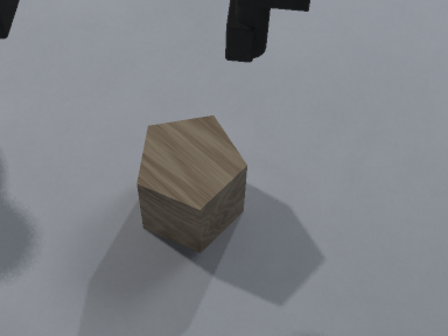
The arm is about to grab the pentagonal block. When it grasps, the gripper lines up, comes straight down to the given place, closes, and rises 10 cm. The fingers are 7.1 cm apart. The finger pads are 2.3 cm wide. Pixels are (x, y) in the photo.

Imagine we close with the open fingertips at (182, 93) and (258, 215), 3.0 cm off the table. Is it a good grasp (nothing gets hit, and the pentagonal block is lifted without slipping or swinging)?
Yes
